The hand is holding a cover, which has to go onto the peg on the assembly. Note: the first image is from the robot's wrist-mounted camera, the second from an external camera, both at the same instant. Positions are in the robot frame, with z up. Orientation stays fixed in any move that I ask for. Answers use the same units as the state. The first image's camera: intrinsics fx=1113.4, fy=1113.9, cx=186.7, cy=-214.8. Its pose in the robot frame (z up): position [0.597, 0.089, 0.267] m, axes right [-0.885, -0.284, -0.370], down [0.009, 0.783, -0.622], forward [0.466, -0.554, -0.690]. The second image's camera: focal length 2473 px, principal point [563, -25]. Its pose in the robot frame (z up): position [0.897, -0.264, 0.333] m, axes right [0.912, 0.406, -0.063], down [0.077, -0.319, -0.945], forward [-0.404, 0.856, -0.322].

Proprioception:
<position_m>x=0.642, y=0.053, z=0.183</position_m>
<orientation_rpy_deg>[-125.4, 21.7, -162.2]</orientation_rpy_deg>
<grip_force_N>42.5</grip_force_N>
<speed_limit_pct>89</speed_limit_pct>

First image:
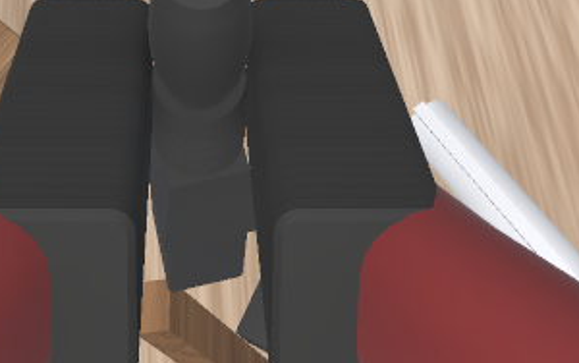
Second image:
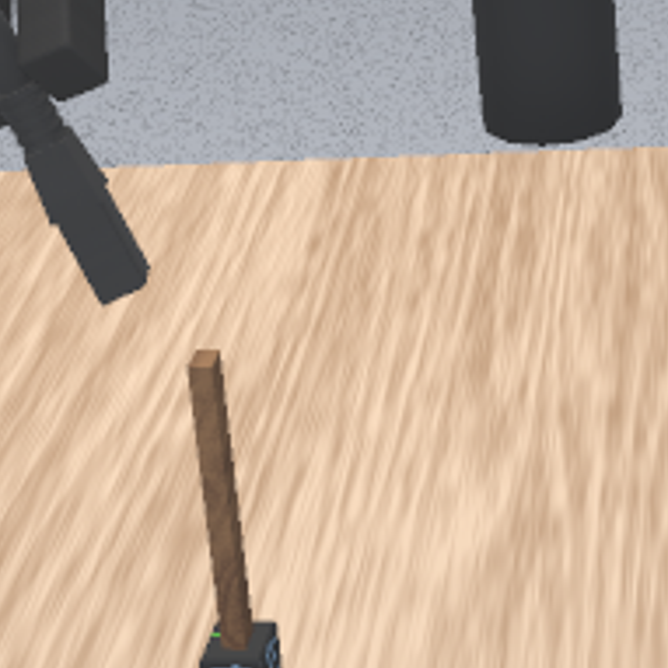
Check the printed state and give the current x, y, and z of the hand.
x=0.642, y=0.053, z=0.183
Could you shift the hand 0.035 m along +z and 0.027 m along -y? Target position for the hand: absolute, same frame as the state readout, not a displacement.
x=0.642, y=0.026, z=0.218
